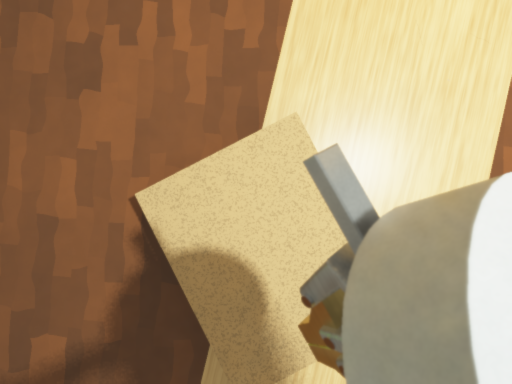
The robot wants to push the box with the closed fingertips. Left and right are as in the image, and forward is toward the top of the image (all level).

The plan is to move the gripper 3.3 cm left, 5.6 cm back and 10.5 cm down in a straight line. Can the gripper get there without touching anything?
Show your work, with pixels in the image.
Path of the gripper's tip: [320, 330] to [245, 351]
Height above the table: 16.8 cm to 6.2 cm
Nothing is in the way.
Answer: Yes.
